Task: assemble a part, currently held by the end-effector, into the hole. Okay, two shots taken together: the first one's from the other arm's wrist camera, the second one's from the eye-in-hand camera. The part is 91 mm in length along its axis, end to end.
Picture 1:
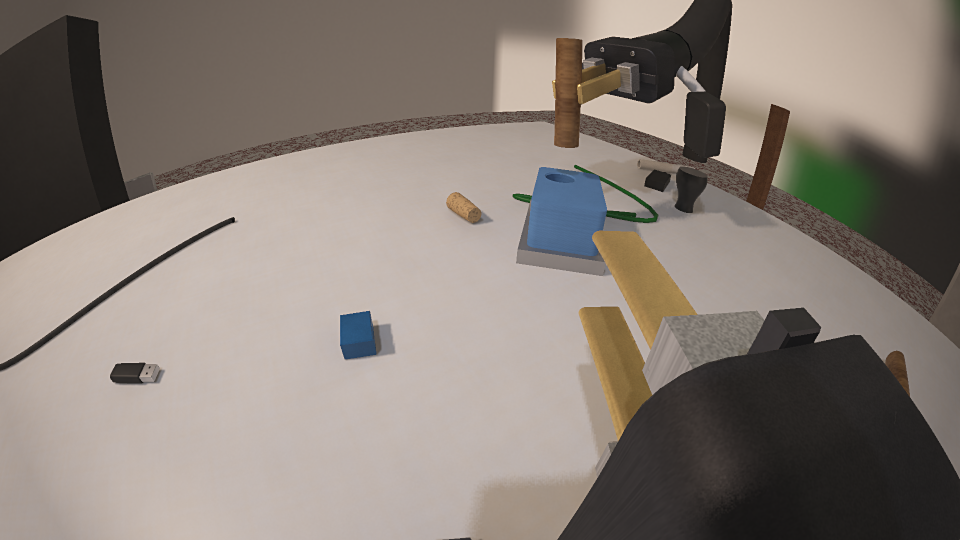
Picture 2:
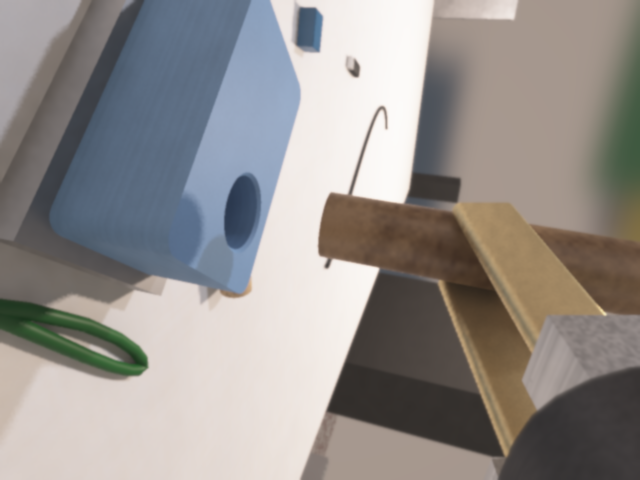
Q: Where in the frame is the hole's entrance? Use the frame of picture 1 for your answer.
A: (560, 177)
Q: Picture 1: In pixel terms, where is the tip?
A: (566, 145)
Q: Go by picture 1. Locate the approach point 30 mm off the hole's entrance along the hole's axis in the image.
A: (564, 144)
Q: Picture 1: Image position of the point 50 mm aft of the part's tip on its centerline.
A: (568, 87)
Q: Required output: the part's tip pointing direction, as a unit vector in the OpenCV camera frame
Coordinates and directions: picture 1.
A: [0.03, 0.84, 0.54]
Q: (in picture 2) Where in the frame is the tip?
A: (326, 224)
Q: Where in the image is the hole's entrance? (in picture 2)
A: (244, 213)
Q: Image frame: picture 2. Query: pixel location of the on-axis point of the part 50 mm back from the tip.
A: (487, 253)
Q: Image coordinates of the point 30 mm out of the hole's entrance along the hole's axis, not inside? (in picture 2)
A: (327, 226)
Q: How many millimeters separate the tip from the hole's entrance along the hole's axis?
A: 30.1 mm
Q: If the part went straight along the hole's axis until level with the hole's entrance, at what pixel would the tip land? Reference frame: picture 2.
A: (242, 211)
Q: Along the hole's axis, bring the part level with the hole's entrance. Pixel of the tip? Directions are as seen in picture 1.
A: (562, 177)
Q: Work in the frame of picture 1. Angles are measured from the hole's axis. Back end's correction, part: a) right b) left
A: a
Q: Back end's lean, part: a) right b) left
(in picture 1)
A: b
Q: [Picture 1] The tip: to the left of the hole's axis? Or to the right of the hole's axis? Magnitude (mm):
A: Right, 1.7 mm
